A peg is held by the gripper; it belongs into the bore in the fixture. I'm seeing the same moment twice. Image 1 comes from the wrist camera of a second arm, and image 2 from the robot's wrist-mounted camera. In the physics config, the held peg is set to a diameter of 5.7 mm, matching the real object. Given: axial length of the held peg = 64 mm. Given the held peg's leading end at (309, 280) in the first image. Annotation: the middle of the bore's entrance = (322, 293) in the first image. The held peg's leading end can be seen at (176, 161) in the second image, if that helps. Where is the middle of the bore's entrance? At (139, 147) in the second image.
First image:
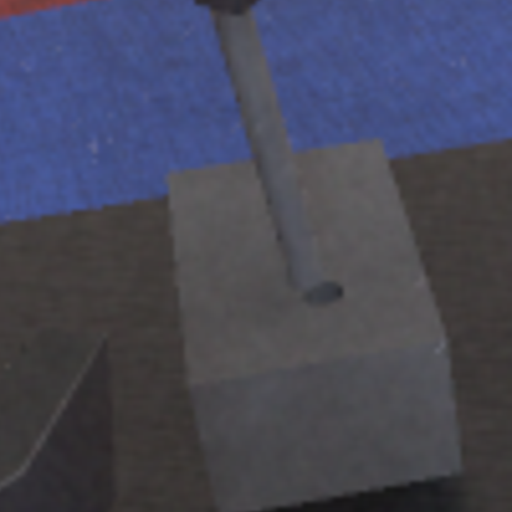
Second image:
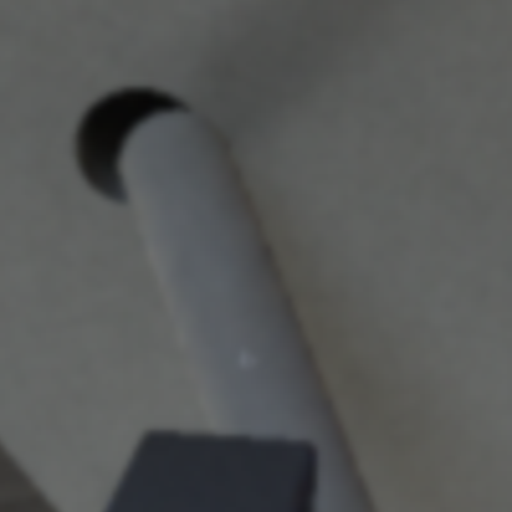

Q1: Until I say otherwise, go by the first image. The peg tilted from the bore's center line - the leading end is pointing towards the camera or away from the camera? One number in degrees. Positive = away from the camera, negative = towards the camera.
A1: -7.2

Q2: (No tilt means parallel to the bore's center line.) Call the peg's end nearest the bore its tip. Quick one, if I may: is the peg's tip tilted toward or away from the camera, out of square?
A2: Toward

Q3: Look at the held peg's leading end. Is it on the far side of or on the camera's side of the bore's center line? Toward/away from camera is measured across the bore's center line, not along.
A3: far side

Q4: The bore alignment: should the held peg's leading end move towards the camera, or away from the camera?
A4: towards

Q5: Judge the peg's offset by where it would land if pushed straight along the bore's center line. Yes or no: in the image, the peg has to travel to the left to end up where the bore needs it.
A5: No

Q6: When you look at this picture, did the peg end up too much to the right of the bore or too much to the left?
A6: left

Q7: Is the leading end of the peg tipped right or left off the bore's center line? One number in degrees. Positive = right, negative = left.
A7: 6.0

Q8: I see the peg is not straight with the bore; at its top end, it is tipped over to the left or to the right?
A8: It is tipped to the left.
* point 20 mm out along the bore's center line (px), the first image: (302, 175)
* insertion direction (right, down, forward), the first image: [0.08, 0.79, 0.61]
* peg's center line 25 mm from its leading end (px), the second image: (265, 399)
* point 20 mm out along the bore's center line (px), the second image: (140, 316)
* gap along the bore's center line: 1.9 mm
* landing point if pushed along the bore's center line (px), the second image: (175, 147)
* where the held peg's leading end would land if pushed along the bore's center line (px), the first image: (311, 291)

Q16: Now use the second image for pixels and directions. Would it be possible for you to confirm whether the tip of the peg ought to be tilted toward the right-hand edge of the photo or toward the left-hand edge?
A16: It ought to be tilted toward the right-hand edge.

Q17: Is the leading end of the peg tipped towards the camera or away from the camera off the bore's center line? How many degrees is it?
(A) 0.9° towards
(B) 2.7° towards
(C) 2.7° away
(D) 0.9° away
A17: B

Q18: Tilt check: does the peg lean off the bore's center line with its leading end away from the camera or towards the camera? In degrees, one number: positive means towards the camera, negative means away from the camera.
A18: 2.7
